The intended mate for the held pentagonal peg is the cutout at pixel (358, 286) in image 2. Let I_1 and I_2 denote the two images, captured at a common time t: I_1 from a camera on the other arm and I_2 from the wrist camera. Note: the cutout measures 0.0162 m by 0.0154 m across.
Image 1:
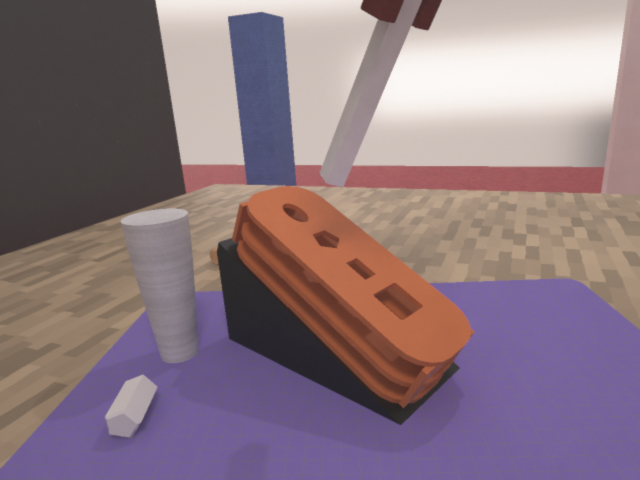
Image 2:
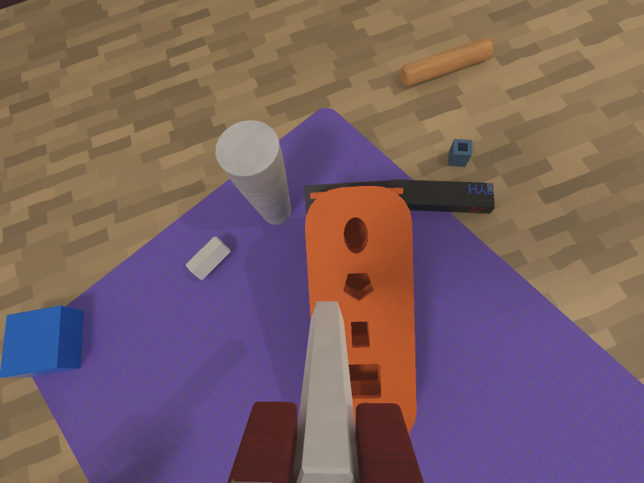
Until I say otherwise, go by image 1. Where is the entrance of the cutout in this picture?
(326, 239)

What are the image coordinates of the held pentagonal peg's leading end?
(332, 180)

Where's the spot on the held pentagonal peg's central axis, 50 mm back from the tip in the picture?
(372, 81)

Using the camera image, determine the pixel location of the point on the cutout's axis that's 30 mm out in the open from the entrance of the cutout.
(343, 195)

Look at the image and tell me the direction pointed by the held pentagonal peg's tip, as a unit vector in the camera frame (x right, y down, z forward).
[-0.33, 0.76, 0.56]

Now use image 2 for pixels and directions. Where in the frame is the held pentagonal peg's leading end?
(327, 314)

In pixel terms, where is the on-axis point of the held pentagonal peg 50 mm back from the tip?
(326, 374)

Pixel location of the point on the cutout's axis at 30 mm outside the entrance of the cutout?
(360, 303)

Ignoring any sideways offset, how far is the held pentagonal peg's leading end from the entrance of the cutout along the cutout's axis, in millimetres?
43 mm

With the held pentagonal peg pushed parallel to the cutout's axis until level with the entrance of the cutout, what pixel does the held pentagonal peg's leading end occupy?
(330, 287)

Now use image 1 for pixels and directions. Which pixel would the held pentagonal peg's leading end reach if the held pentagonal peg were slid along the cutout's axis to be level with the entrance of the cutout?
(309, 246)

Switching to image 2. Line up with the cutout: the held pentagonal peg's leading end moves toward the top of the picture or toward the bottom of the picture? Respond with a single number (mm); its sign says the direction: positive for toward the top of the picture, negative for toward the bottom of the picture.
1

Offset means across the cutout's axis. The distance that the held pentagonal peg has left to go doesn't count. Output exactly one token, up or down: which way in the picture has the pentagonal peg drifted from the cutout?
down

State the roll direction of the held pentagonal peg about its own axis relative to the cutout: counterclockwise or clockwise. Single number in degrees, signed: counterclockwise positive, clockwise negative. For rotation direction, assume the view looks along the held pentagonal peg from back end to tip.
-4

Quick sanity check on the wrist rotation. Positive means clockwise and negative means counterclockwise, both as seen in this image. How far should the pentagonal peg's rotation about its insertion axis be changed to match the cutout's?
-4°

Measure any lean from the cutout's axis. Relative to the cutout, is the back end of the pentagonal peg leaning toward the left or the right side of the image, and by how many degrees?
Toward the right side, 2 degrees

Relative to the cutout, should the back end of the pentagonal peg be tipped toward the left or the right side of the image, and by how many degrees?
Toward the left side, 2 degrees

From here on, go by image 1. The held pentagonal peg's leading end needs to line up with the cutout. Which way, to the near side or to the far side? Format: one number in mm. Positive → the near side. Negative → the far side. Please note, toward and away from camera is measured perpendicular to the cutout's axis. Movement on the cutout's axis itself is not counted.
-12

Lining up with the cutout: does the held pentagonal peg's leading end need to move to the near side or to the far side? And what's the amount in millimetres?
Far side, 12 mm

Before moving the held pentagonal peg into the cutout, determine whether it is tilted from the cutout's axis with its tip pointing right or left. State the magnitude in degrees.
Left, 2°

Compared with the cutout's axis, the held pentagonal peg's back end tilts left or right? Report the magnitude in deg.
Right, 2°
